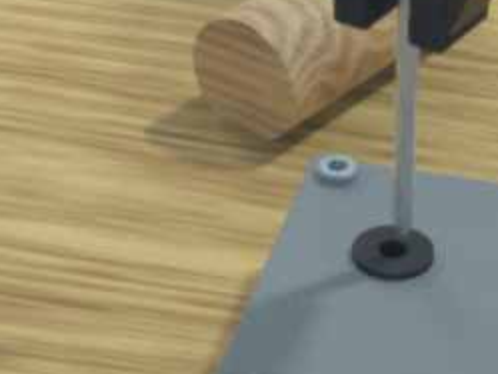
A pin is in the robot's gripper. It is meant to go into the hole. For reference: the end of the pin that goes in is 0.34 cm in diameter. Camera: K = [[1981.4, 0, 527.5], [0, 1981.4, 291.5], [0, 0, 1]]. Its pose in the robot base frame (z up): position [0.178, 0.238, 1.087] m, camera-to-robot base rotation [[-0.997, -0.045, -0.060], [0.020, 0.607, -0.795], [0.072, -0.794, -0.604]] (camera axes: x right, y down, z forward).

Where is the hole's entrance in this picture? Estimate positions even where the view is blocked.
[393, 249]
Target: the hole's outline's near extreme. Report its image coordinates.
[392, 258]
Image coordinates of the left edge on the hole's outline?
[377, 248]
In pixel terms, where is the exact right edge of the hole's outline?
[408, 249]
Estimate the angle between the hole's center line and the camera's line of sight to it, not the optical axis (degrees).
54
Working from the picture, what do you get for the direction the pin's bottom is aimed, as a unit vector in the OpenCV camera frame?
[-0.06, 0.82, 0.57]
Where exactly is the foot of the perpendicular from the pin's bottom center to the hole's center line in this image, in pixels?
[393, 238]
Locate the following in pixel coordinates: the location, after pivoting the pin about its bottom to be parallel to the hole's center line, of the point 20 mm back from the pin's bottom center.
[406, 137]
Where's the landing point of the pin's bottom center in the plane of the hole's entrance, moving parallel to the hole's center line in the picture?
[401, 252]
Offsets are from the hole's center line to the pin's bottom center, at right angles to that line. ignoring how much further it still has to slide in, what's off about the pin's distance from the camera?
it's too close
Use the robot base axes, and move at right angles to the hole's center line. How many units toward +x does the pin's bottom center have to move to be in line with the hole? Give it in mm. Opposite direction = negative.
1
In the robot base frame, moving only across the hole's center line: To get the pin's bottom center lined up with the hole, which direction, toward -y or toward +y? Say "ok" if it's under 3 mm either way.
ok
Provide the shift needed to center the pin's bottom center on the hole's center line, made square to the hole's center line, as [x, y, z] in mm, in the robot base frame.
[1.4, -1.0, 0.0]
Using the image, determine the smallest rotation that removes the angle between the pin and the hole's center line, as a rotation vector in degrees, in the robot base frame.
[-2, -1, 0]
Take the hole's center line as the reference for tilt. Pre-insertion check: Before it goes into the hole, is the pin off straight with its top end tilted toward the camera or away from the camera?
Its top end is tilted 2° away from the camera.
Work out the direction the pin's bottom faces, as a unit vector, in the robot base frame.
[-0.01, 0.04, -1.00]
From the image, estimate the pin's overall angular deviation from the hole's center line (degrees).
2
